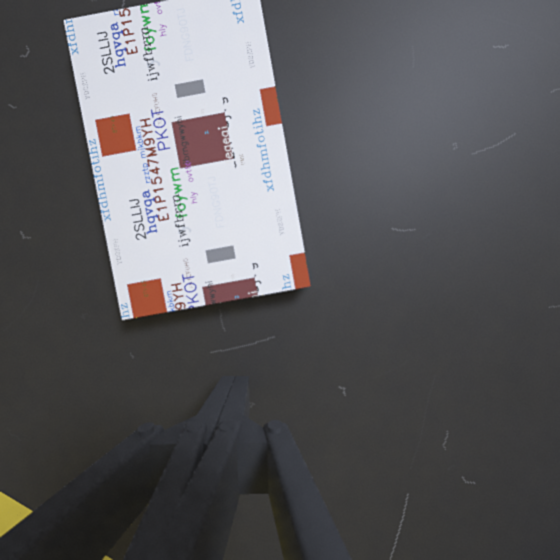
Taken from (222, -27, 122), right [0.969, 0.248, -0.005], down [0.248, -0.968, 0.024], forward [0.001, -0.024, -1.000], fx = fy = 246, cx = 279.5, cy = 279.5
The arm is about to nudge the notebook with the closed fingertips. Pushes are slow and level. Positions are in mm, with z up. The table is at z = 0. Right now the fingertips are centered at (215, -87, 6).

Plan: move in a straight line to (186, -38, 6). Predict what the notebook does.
It slides along with almost no turn.

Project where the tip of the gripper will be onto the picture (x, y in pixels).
(201, 279)

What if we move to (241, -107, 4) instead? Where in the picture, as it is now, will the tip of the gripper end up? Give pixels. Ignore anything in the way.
(278, 442)
